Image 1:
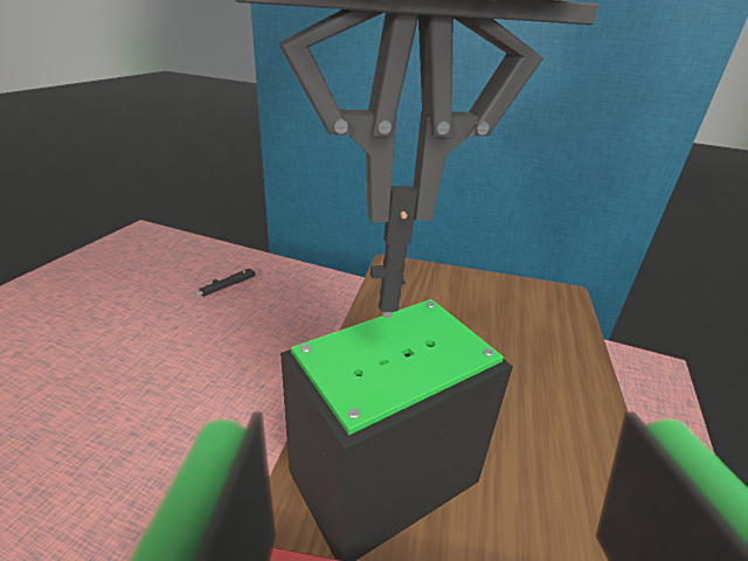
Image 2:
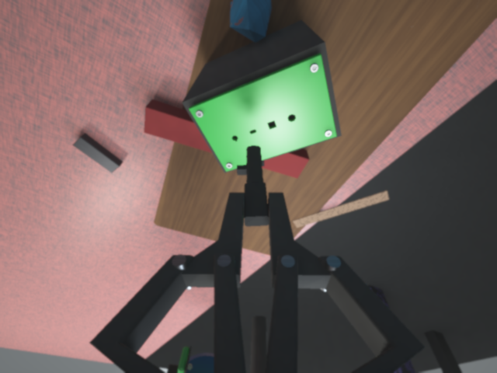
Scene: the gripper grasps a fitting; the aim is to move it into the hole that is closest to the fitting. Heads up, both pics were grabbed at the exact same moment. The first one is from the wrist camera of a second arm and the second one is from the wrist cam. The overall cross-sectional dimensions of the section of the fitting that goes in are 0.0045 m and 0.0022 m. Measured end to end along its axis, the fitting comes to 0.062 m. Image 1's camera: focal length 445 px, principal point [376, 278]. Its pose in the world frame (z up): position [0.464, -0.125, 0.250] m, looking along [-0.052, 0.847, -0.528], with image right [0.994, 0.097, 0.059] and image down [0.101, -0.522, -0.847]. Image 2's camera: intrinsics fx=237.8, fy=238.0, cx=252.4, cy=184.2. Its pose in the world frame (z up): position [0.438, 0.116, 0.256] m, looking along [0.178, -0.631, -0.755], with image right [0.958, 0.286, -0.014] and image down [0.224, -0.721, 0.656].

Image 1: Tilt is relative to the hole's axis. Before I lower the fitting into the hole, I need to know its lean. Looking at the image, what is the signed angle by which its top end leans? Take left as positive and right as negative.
-1.8°
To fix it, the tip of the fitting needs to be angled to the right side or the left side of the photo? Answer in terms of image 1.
It needs to be angled to the right side.
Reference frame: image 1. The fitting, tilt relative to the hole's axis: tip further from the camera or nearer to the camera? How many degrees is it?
Nearer, 1.0°
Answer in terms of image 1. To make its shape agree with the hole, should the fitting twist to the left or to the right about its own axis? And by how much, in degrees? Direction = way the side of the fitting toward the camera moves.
Hard to tell from this view: somewhere between 15.0° left and 27.0° right. I'd look again from closer, or from another side.
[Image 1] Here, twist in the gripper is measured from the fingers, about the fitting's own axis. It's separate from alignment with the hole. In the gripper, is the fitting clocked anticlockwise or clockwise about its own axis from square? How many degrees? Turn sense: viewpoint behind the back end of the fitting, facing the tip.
Can't tell exactly from this view: probably between 14.0° clockwise and 27.0° anticlockwise. A closer look or another angle would help.
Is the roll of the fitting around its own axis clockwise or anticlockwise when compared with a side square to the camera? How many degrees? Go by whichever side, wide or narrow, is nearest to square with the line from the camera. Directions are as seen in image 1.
Can't tell exactly from this view: probably between 18.0° clockwise and 25.0° anticlockwise. A closer look or another angle would help.
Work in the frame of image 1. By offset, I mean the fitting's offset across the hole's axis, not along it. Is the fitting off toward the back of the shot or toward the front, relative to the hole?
Toward the back
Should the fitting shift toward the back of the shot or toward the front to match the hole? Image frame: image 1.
Toward the front
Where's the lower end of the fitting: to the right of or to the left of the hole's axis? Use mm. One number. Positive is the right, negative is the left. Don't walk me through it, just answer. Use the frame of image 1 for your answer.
-0.3
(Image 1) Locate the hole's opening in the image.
[383, 362]
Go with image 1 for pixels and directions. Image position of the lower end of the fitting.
[387, 316]
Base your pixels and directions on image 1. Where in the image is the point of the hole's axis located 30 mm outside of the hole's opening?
[388, 312]
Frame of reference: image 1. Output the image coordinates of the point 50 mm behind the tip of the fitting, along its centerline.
[400, 216]
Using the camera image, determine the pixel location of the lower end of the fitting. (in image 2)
[253, 146]
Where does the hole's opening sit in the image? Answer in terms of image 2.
[253, 131]
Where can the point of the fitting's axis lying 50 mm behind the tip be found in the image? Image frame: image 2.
[255, 202]
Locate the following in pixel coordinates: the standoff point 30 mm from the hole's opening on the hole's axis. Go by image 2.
[252, 155]
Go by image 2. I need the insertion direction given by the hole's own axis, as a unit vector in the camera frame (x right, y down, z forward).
[0.01, -0.66, 0.75]
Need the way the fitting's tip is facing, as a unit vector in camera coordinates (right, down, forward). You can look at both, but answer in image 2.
[-0.02, -0.65, 0.76]
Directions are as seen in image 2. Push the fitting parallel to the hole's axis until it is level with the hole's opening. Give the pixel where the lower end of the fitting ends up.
[253, 127]
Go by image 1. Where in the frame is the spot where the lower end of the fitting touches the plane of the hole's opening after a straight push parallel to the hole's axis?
[383, 357]
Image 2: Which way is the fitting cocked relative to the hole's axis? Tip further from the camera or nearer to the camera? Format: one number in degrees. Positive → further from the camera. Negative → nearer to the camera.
0.5
